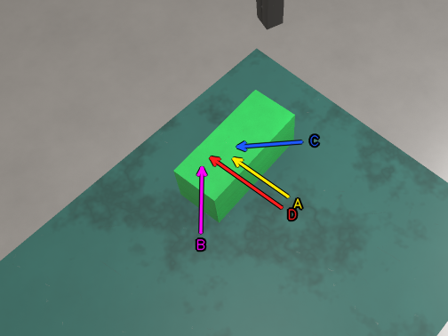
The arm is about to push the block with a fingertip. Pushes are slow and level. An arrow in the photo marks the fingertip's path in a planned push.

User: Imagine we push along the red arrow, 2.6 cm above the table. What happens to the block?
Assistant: It slides, and turns clockwise by about 45° (seen from above).
